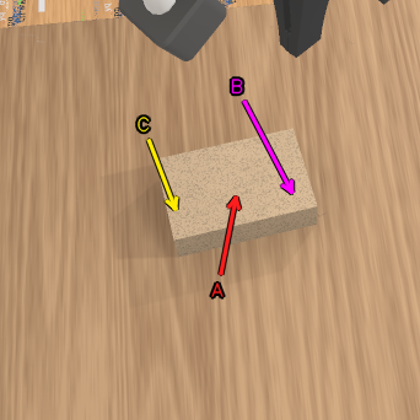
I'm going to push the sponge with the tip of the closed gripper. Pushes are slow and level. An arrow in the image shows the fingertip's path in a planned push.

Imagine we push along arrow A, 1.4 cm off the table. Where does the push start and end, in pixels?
From (221, 273) to (235, 197)

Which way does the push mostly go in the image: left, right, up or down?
up

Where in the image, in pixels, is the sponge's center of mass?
(236, 191)

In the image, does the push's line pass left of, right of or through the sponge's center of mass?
Through it

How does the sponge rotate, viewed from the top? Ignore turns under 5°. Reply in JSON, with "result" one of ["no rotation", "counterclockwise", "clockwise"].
{"result": "no rotation"}
